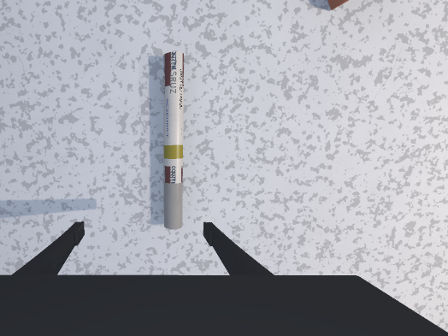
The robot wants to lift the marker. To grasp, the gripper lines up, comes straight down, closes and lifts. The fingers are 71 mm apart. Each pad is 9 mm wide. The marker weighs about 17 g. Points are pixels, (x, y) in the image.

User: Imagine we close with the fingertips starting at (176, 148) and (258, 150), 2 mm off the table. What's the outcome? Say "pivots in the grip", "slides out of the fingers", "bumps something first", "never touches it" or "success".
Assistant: bumps something first
